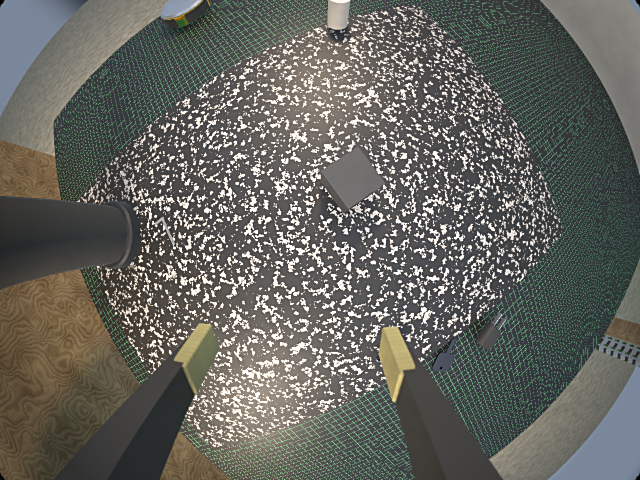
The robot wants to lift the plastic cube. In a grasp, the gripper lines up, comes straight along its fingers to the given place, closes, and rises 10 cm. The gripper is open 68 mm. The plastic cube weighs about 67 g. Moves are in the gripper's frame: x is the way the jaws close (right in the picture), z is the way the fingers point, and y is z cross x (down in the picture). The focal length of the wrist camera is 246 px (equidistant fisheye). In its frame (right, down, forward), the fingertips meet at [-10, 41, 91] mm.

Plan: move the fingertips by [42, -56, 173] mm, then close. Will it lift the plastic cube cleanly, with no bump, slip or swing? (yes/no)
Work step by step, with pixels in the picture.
Open fingertips: [318, 181] and [384, 182]
Their height above the table: 14 mm
Way in: clear.
The fingers overlap it by 31 mm from their tips.
Width at the pads: 58 mm
Once gripped, the pads press on it head-on.
Weight: about 67 g
Center of mass: [350, 182]
The pads can hold that.
Answer: yes
